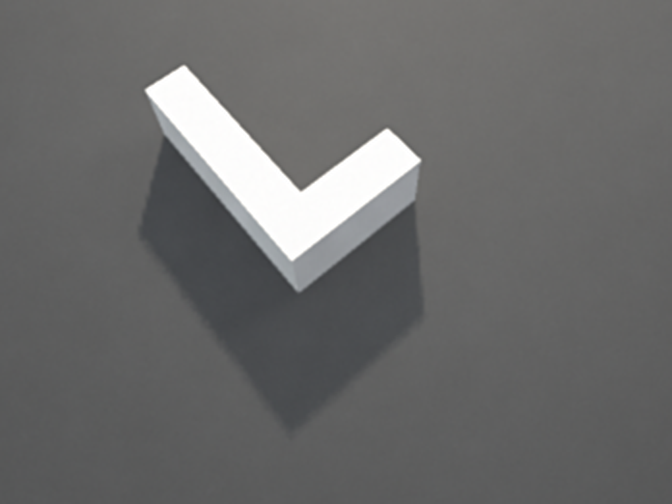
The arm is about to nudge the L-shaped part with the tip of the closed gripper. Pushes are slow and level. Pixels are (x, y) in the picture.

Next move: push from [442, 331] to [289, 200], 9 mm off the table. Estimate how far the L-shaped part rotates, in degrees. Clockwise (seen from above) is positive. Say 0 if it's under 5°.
0
